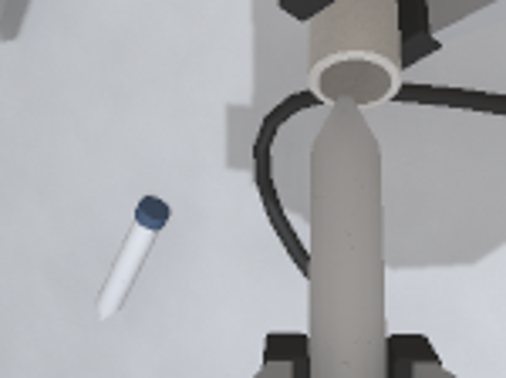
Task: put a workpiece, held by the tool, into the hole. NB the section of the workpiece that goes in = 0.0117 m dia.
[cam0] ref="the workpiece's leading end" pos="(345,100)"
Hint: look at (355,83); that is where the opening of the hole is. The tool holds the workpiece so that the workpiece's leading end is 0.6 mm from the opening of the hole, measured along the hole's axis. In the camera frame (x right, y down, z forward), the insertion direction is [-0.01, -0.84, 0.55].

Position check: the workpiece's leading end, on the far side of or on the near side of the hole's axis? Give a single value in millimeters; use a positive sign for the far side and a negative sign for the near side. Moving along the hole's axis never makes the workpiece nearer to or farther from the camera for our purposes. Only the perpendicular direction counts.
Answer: 4.2
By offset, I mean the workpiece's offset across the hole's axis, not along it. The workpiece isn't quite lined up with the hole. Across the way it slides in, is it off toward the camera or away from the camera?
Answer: away
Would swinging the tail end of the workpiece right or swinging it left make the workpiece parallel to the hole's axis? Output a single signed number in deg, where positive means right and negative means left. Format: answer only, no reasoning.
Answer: 0
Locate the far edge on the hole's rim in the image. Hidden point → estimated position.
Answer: (355,105)
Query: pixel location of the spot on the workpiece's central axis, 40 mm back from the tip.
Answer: (346,309)
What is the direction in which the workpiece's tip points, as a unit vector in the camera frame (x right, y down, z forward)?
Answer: [0.00, -0.84, 0.54]
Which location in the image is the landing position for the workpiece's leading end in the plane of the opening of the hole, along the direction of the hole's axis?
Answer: (345,97)
